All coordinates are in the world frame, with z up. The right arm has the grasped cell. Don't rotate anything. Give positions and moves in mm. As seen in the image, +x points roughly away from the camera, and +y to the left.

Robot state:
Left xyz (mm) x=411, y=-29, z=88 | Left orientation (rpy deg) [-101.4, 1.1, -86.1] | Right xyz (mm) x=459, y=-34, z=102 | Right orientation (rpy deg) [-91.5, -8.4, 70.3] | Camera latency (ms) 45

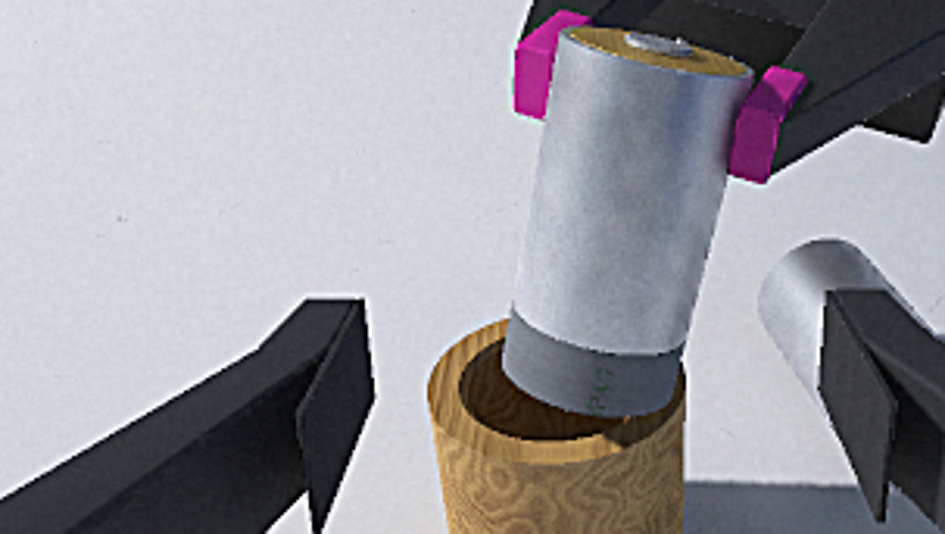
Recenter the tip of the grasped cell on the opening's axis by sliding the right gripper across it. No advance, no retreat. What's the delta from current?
x=6, y=7, z=0
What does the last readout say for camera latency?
45 ms
